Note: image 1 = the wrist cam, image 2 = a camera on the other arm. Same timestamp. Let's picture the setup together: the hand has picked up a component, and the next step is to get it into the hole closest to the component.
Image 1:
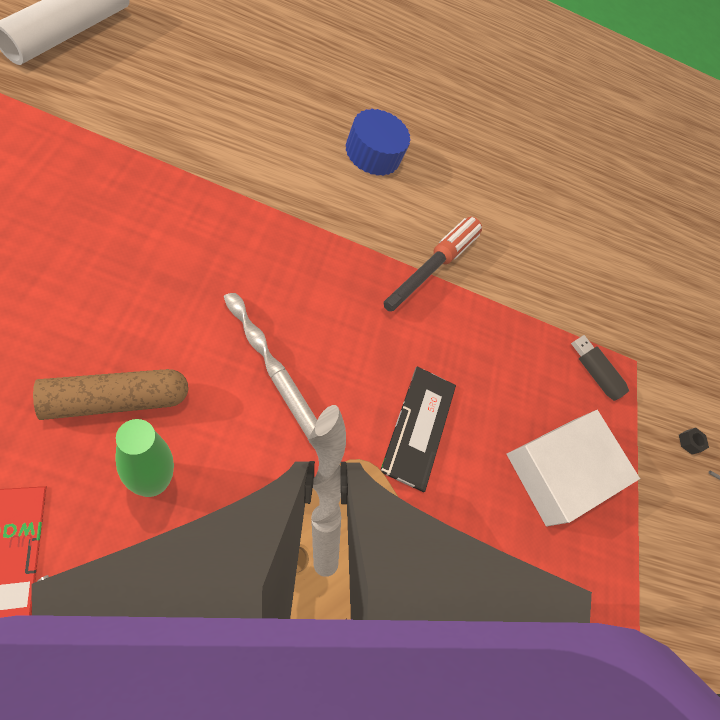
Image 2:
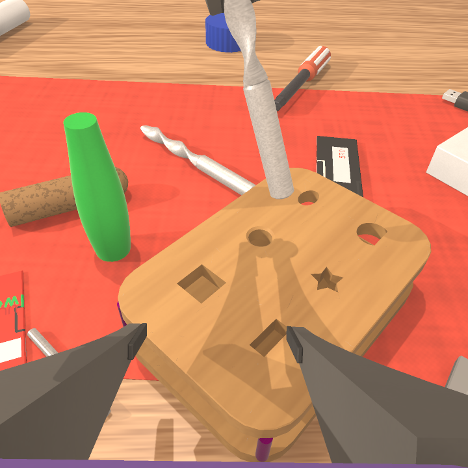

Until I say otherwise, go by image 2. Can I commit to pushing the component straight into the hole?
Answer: No. Swing the component's back end 18.3° right and 10.6° to the near side, pivoting on its leading end. Shift the component 8 mm left and 1 mm to the far side. Then slide it straight in.
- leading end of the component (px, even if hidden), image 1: (325, 564)
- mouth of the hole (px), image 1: (297, 559)
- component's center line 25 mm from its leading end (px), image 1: (326, 541)
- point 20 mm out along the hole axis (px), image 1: (306, 556)
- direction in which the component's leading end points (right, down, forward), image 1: [-0.04, 0.66, 0.75]
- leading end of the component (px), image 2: (282, 194)
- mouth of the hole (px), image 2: (260, 236)
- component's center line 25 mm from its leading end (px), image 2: (269, 139)
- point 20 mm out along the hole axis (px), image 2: (263, 204)
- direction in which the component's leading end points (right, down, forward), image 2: [0.26, 0.81, 0.52]
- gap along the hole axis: 27 mm
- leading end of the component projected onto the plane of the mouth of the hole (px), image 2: (276, 238)
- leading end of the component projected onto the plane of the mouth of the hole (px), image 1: (311, 567)

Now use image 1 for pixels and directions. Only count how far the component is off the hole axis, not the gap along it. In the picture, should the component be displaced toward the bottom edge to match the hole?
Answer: No
